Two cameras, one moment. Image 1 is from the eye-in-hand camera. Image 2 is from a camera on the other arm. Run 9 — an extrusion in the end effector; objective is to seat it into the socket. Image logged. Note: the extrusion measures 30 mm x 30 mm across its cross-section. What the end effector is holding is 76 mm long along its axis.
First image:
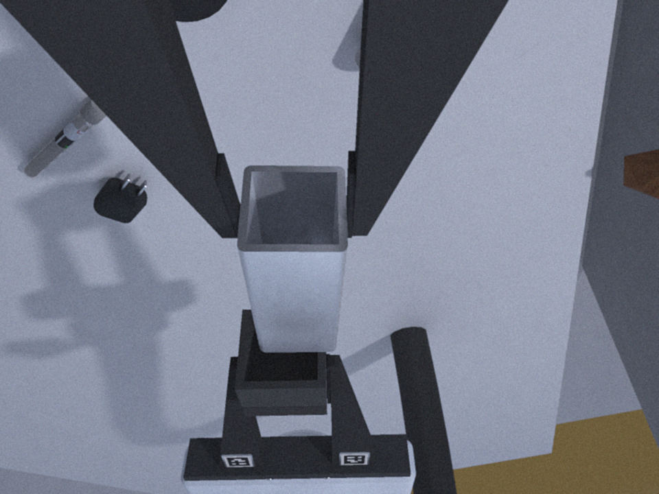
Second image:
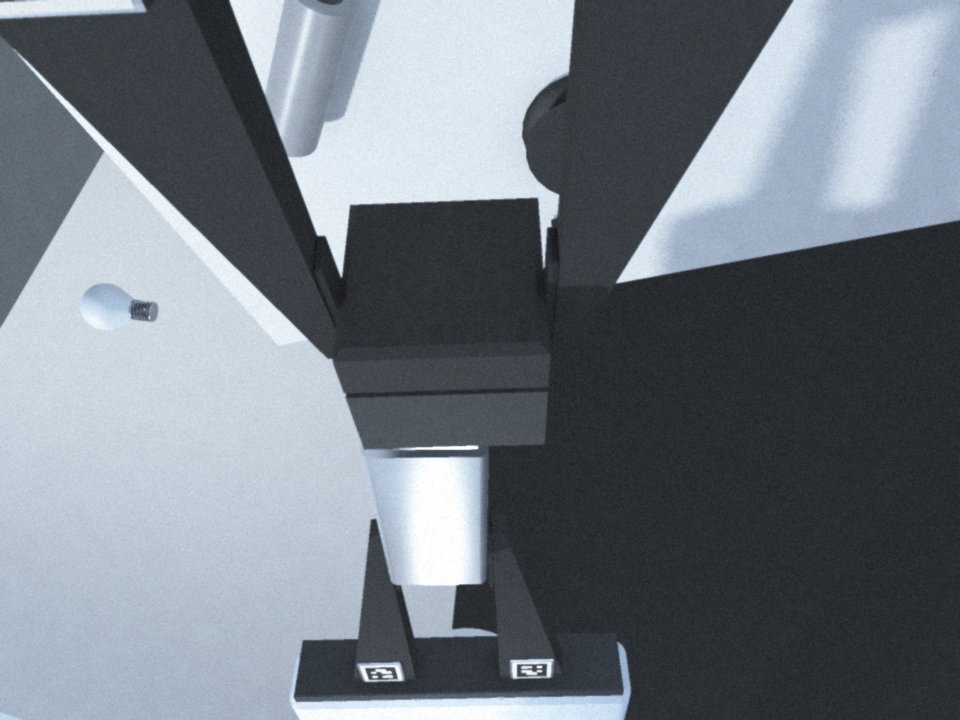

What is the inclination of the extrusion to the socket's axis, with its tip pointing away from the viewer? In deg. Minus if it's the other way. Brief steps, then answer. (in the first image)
If it were straight, the extrusion would be seen about 29° from end-on
It's seen about 24° from end-on
Its rear end leans 29 - 24 = 5° toward the viewer, so its tip points away from the viewer
So: 5
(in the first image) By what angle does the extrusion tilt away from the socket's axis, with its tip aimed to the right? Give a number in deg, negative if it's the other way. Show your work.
Tip at (298, 316)
50 mm back along its center line: (295, 253)
If it were straight, that would be at (289, 243)
The difference has a component of 4.3 px to the right
At about 3.07 px/mm, that's 4.3 / 3.07 = 1.4 mm
Its rear end leans asin(1.4 / 50) = 2° that way, so its tip points to the left
So: -2
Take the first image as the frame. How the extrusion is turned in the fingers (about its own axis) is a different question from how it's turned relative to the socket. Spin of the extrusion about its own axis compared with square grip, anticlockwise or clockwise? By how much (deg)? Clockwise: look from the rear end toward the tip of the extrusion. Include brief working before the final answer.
Across its tip, its midline runs from (261, 316) to (335, 316)
Square in the fingers, that would run from (261, 316) to (335, 316)
So it's rolled about 0°
So: 0 deg
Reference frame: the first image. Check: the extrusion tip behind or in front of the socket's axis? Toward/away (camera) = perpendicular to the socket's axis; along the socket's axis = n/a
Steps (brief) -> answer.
The first image: tip at (298, 316), socket at (282, 346)
The second image: tip at (426, 405), socket at (454, 371)
Let g be the gap along the axis, d the offset away from the first image's camera, and s the offset to the right in the first image
s ≈ 8.7 mm
In the first image it looks 10.4 mm out along the axis: 0.44 g + 0.9 d - 0.04 s = 10.4
In the second image it looks 7.4 mm out along the axis: 0.54 g - 0.81 d - 0.23 s = 7.4
Solving: g = 20.4 mm, d = 2.0 mm
So: Behind
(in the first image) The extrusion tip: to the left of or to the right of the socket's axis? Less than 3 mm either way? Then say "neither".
Right
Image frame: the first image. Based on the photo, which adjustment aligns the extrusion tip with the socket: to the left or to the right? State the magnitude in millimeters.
8.7 mm left
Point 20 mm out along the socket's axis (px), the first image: (277, 325)
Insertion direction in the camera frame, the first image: [0.01, 0.59, 0.81]
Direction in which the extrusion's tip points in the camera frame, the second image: [0.00, -0.62, -0.79]
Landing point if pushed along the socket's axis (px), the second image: (417, 359)
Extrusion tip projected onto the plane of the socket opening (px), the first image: (301, 339)
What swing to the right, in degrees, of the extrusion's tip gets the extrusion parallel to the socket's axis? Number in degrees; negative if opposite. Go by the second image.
-3
